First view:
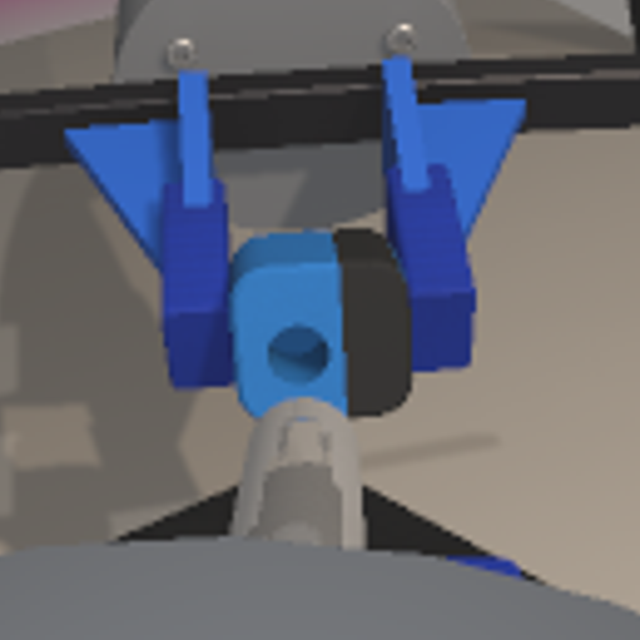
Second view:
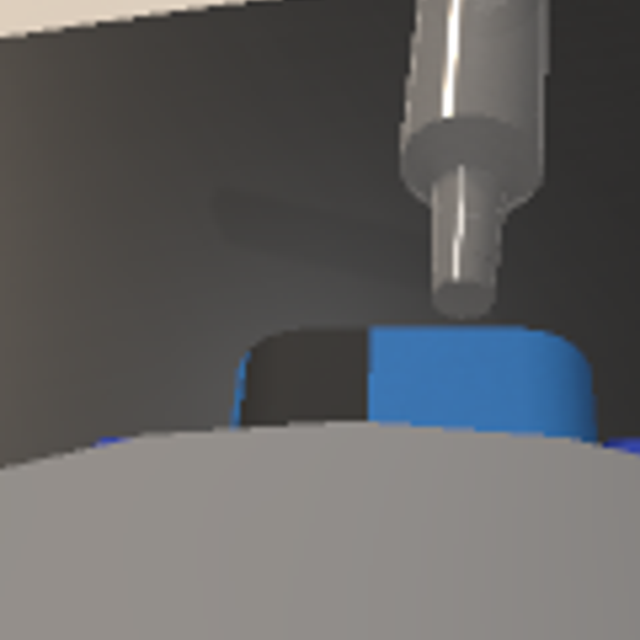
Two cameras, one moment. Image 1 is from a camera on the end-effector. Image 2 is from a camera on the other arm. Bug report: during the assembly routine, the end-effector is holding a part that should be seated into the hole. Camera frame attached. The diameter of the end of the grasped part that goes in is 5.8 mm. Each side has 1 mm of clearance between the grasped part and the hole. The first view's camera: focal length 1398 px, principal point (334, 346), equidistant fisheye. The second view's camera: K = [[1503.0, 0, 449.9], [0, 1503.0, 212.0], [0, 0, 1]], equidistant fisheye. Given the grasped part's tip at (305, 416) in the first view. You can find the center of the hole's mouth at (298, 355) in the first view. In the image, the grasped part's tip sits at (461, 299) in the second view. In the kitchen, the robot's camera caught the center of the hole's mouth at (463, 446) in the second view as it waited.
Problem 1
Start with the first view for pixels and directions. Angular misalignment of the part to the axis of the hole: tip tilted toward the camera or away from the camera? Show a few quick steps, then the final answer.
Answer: If it were straight, the part would be seen about 22° from end-on
It's seen about 15° from end-on
Its tail end leans 22 - 15 = 7° toward the camera, so its tip points away from the camera
Answer: Away
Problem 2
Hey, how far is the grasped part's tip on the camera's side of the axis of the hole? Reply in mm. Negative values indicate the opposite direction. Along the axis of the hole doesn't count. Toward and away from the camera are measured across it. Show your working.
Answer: The first view: tip at (305, 416), hole at (298, 355)
The second view: tip at (461, 299), hole at (463, 446)
Let g be the gap along the axis, d the offset away from the first view's camera, and s the offset to the right in the first view
s ≈ -0.1 mm
In the first view it looks 7.0 mm out along the axis: 0.34 g + 0.94 d = 7.0
In the second view it looks 11.0 mm out along the axis: 0.75 g - 0.66 d + 0.05 s = 11.0
Solving: g = 16.1 mm, d = 1.6 mm
Answer: -1.6
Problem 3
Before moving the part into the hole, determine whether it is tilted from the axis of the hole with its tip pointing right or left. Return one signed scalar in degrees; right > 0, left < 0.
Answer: 3
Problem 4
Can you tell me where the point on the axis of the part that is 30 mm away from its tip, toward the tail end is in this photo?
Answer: (300, 501)
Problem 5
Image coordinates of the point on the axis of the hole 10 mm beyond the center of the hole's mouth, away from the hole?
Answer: (302, 383)
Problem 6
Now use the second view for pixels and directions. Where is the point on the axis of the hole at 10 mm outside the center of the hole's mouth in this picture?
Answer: (462, 341)
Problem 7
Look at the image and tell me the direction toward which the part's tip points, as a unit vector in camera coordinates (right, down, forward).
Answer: [-0.06, 0.73, -0.69]
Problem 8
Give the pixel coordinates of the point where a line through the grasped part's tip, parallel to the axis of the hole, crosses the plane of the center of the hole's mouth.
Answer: (463, 462)
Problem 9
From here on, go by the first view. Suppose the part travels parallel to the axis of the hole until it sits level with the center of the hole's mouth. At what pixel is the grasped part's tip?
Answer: (299, 367)
